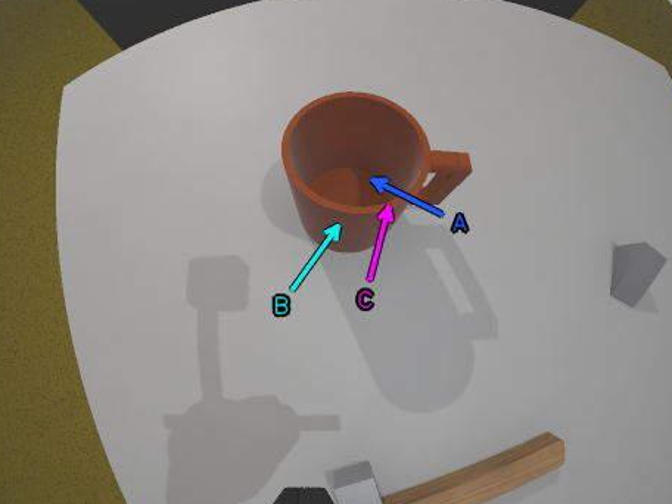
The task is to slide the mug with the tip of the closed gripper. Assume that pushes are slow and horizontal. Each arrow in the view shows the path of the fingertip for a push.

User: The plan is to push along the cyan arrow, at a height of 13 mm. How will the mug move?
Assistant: It slides along with almost no turn.
